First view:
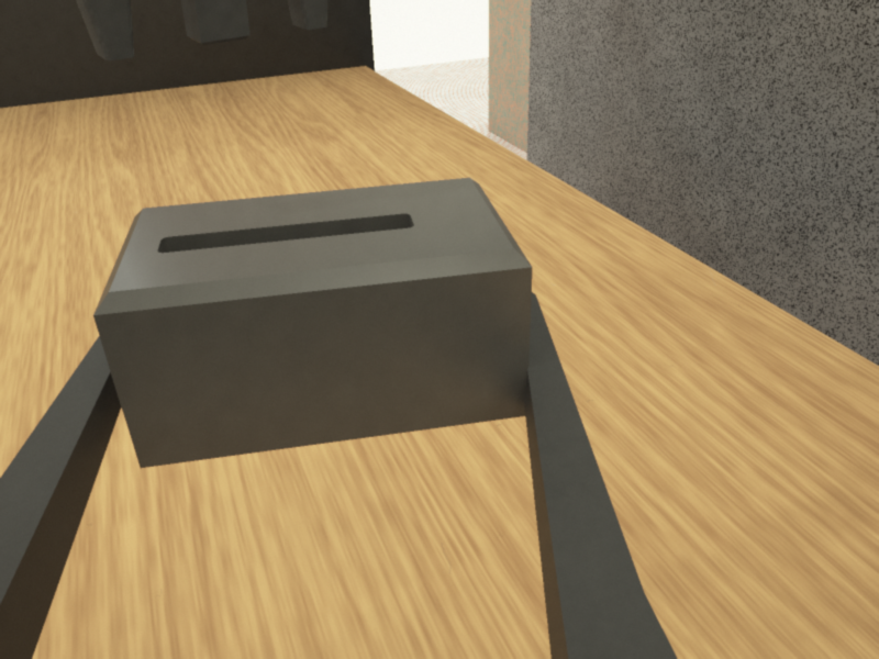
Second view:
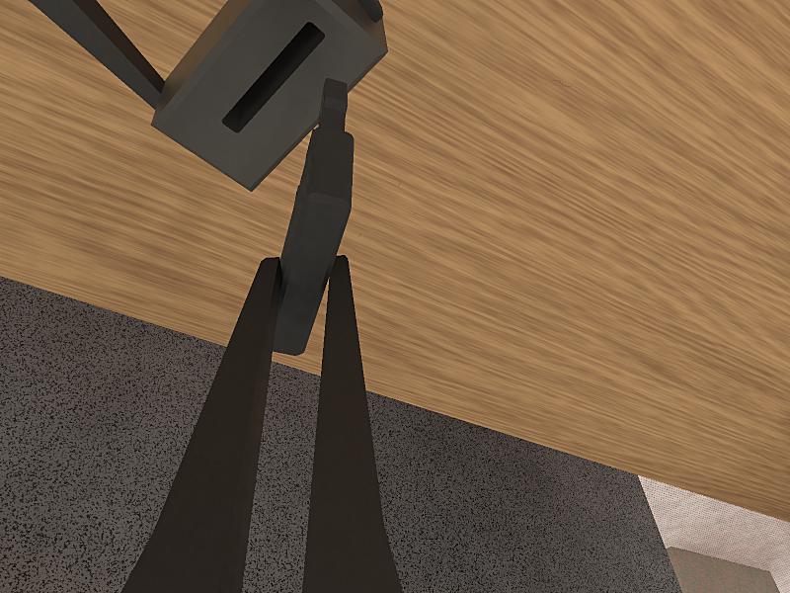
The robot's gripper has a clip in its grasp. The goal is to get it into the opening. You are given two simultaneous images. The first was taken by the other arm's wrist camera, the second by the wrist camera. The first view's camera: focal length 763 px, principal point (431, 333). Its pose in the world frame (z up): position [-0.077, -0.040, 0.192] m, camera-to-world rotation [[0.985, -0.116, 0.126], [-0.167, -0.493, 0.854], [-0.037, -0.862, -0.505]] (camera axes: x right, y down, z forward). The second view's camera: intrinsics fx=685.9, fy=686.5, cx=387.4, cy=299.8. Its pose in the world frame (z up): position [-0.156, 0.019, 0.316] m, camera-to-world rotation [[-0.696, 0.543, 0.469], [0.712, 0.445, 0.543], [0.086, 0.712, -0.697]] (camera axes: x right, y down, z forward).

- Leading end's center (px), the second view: (320, 143)
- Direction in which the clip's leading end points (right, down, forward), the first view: [0.00, 0.83, 0.56]
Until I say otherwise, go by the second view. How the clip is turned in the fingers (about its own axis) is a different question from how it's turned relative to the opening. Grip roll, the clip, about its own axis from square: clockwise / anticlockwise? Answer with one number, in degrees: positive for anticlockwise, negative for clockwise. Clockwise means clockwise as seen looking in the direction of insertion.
-19
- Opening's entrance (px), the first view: (288, 232)
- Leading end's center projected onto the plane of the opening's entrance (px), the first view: (248, 208)
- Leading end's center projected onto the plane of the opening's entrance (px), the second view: (319, 90)
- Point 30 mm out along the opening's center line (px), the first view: (257, 19)
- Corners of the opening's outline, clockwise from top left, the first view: (161, 237), (409, 213), (415, 227), (156, 253)
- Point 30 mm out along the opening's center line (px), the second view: (265, 142)
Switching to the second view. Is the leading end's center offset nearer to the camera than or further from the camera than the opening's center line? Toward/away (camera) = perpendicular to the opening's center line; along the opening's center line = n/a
Further
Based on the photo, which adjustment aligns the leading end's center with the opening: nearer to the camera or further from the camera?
Nearer
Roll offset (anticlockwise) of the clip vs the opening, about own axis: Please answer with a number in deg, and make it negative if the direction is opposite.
27
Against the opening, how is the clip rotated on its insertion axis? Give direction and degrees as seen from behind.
Anticlockwise 27°
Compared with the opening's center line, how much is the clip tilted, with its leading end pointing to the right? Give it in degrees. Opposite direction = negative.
4
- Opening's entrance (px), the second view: (271, 80)
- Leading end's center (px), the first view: (219, 39)
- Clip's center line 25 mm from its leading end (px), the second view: (313, 205)
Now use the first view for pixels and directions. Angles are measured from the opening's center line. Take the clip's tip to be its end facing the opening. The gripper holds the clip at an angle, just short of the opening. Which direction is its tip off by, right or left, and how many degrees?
Left, 2 degrees
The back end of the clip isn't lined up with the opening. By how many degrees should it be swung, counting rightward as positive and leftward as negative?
-2°
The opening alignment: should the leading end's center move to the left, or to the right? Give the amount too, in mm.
5.5 mm right
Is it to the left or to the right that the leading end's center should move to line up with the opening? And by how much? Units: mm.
5.5 mm right
